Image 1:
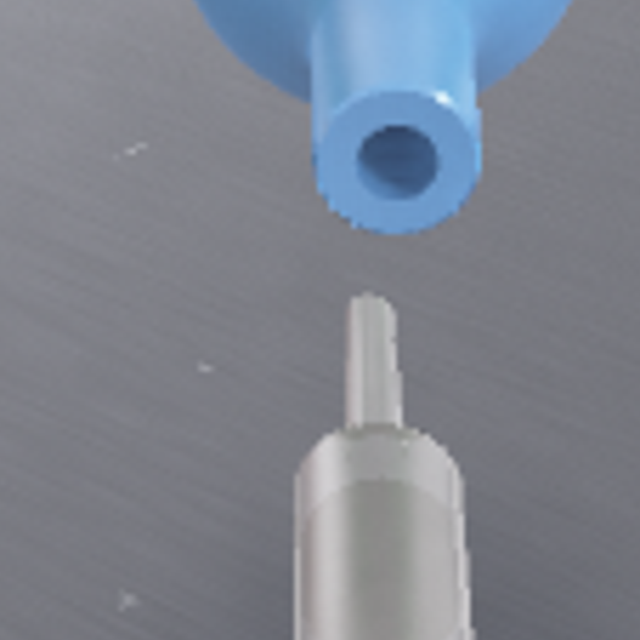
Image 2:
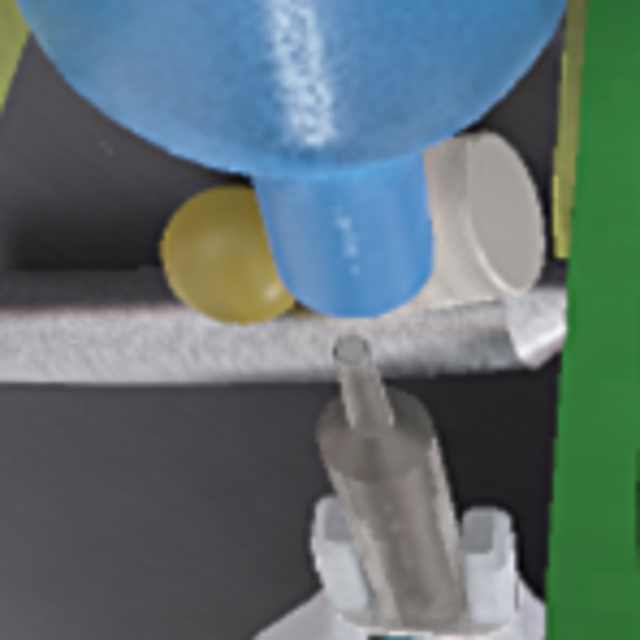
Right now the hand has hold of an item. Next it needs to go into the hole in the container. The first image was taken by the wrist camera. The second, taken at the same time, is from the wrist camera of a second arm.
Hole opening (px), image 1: [397, 163]
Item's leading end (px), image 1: [369, 314]
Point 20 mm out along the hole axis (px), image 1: [405, 329]
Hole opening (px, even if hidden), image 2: [355, 255]
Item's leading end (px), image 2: [351, 350]
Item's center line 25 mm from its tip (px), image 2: [384, 463]
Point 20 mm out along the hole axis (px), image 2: [381, 376]
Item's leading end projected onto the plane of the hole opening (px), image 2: [326, 244]
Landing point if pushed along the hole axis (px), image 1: [364, 174]
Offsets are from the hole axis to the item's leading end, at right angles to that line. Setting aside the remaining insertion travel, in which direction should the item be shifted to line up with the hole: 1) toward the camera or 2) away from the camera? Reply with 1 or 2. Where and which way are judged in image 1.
1
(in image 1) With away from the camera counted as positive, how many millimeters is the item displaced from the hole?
0.7 mm
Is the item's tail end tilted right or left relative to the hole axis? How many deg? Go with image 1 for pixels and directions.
0 deg
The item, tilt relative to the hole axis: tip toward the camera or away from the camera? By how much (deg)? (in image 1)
2 deg toward
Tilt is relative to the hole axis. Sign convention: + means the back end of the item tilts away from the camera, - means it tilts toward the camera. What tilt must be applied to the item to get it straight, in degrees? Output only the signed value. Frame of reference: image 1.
-2
